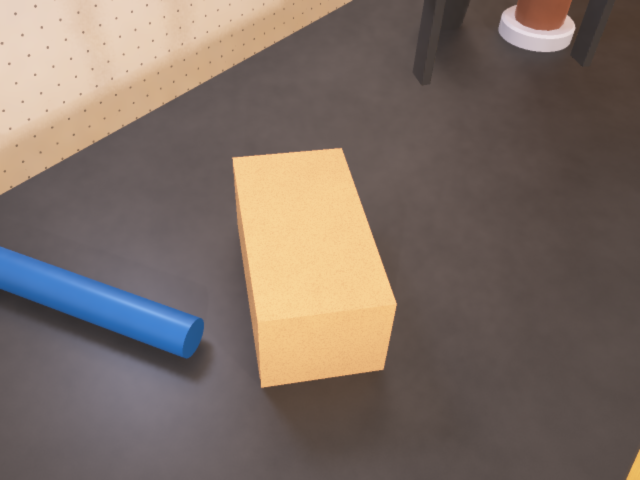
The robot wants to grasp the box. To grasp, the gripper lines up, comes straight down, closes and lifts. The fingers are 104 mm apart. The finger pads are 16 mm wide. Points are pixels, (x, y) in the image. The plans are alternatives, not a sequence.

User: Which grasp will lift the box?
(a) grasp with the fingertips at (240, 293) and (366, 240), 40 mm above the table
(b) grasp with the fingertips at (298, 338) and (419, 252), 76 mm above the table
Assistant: (a)

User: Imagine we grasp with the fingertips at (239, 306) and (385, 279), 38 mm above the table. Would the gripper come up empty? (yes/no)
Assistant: no

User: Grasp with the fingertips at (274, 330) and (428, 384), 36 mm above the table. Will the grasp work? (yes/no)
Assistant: no

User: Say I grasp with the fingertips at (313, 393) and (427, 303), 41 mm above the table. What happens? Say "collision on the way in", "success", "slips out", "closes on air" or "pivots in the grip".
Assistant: slips out

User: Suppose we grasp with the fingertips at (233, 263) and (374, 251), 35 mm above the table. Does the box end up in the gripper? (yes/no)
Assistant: yes

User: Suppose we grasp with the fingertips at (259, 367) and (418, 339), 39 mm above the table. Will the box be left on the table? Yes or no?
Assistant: Yes

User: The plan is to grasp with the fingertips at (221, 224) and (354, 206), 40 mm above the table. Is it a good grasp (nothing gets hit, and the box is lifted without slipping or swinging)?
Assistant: Yes

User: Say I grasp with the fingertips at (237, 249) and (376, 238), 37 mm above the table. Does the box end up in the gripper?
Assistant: Yes.
